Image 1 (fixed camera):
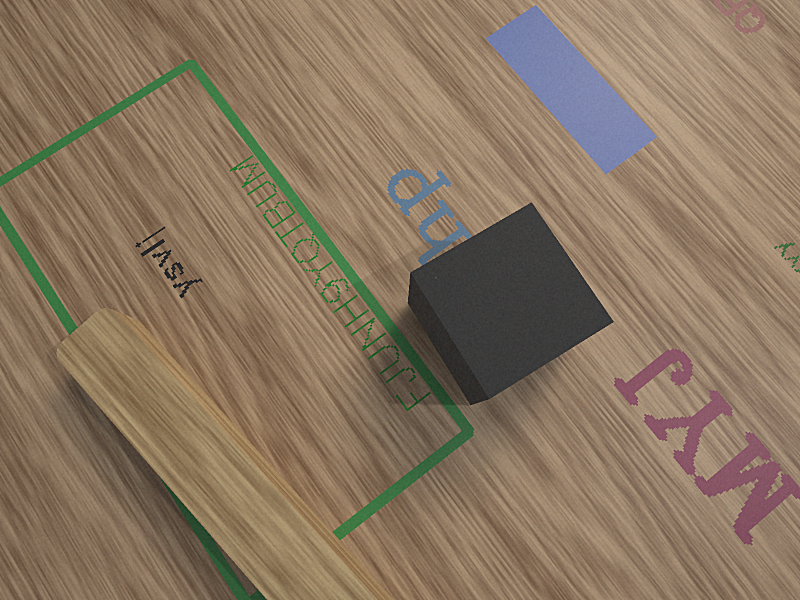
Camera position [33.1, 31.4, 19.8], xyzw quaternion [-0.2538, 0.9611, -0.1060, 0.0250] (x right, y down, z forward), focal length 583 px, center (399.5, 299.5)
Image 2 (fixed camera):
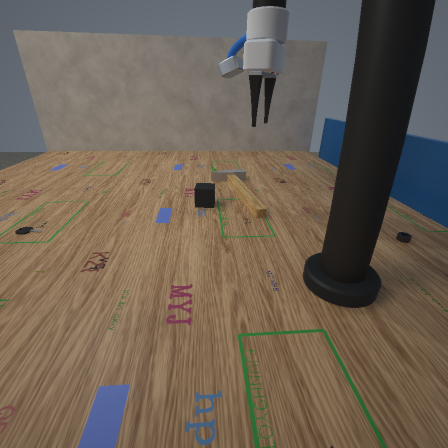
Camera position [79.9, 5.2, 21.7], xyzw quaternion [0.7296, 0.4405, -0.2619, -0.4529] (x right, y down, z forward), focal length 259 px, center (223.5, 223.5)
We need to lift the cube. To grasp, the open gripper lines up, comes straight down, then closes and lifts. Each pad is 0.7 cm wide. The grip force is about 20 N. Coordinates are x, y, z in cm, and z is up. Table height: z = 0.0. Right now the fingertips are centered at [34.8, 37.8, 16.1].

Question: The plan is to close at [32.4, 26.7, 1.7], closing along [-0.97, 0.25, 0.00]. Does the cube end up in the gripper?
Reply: Yes.
